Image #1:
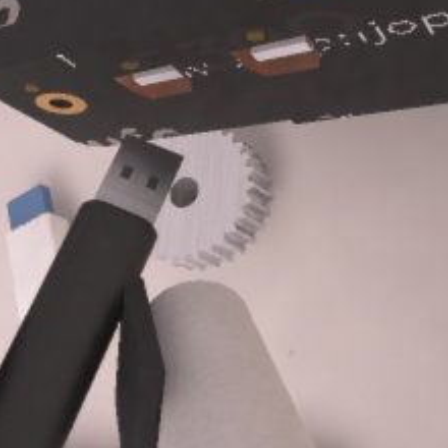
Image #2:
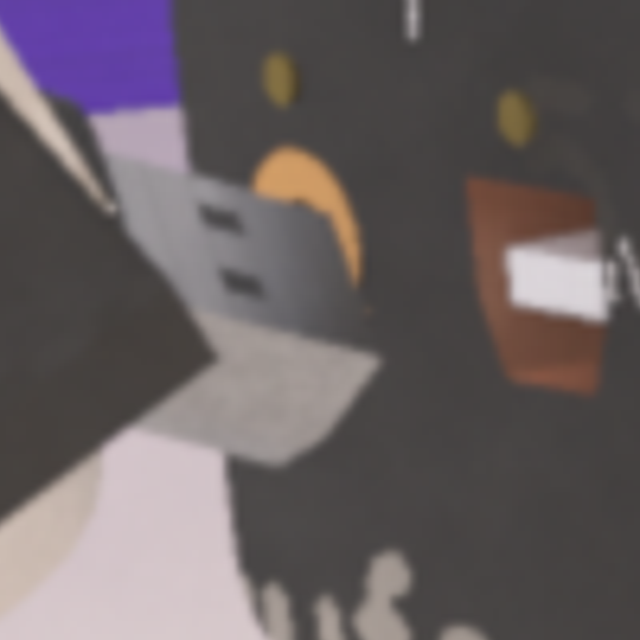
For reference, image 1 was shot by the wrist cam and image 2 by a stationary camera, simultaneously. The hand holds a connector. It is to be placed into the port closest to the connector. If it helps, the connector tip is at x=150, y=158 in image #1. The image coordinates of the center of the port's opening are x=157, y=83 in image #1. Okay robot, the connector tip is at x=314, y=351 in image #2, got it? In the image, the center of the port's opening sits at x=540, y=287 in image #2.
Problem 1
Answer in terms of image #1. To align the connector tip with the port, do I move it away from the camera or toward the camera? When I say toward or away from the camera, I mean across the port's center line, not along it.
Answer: Toward

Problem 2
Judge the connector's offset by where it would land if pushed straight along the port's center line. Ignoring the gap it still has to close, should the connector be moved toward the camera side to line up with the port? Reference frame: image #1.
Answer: Yes

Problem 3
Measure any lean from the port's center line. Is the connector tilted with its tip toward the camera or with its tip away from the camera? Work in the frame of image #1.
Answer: It's tilted 18° with its tip away from the camera.

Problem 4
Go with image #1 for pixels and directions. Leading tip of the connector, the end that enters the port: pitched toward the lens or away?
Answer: Away

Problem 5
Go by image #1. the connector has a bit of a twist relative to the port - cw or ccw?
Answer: cw

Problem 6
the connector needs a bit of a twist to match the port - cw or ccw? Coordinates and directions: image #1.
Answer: ccw

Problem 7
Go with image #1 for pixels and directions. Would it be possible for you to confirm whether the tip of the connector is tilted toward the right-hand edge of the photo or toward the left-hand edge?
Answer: It is tilted toward the right-hand edge.

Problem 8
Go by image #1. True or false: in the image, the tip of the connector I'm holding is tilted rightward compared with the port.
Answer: True
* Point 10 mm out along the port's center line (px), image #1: x=148, y=155
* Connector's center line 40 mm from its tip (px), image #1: x=22, y=427
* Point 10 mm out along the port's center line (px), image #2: x=320, y=330
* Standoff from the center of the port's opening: 10.2 mm
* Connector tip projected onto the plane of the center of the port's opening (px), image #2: x=539, y=306
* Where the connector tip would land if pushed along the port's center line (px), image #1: x=158, y=86
